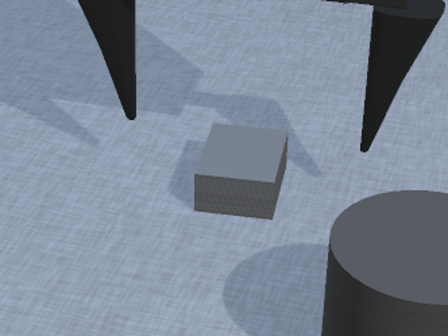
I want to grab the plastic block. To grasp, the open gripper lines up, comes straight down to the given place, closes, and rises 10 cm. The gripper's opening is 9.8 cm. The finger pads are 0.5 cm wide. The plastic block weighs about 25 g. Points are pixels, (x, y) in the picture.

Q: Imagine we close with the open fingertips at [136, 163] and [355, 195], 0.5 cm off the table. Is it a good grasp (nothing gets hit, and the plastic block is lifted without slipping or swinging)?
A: Yes
